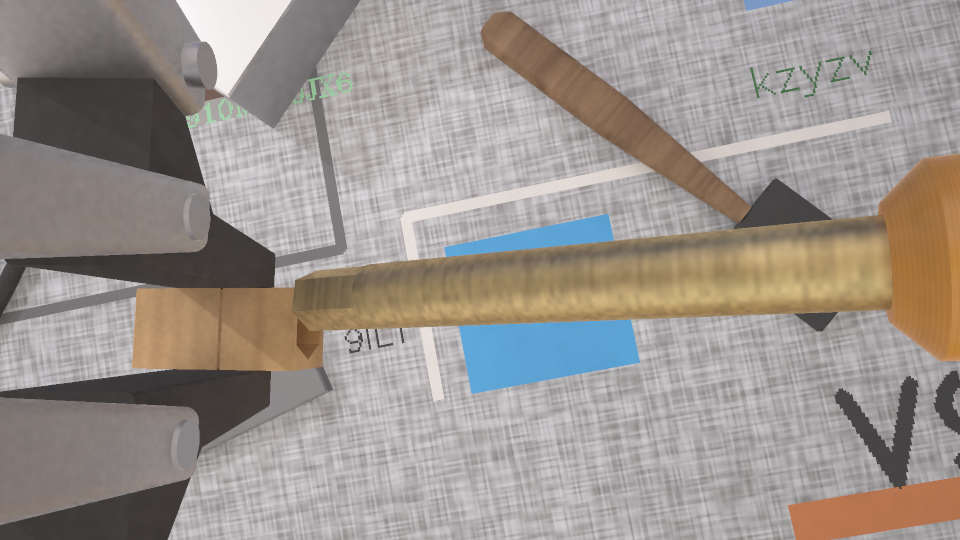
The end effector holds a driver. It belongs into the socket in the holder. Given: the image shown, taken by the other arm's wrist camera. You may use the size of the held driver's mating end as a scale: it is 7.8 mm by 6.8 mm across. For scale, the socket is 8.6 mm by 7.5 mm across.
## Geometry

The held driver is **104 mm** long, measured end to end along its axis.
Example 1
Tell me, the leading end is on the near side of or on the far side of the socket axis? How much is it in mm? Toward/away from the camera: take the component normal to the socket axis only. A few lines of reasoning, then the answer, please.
Leading end at (310, 300), socket at (308, 329)
Gap along the axis ≈ 4.2 mm
Pushed straight in, it lands at (279, 300)
Its miss has a component of 30.1 px to the near side
Scale that way ≈ 3.38 px/mm
Offset = 30.1 / 3.38 = 8.9 mm
Final answer: 8.9 mm to the near side
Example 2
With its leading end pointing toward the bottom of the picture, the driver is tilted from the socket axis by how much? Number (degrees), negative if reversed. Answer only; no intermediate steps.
+2
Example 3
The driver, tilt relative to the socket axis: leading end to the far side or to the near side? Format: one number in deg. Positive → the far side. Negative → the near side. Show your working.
If it were straight, the driver would be seen about 65° from end-on
It's seen about 47° from end-on
Its back end leans 65 - 47 = 18° to the near side, so its leading end points to the far side
Final answer: +18
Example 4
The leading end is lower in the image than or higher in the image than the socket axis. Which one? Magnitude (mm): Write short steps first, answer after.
Leading end at (310, 300), socket at (308, 329)
Gap along the axis ≈ 4.2 mm
Pushed straight in, it lands at (279, 300)
Its miss has a component of 28.4 px toward the top of the picture
Scale that way ≈ 7.39 px/mm
Offset = 28.4 / 7.39 = 3.8 mm
Final answer: 3.8 mm higher
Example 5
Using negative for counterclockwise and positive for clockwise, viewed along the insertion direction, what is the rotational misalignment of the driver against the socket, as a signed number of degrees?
+8°
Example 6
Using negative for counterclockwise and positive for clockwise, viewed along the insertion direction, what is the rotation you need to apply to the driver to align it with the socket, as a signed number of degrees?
-8°
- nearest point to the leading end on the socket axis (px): (336, 329)
